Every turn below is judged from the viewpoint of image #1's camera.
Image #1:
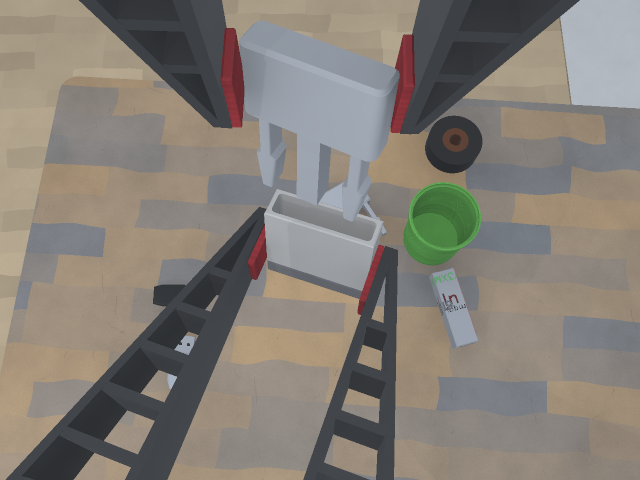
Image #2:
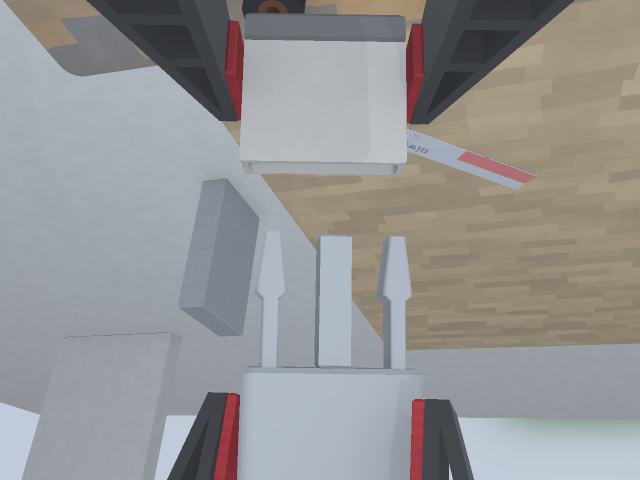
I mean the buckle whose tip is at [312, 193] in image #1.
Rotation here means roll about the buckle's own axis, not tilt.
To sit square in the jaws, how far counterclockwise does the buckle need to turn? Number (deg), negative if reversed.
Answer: 26
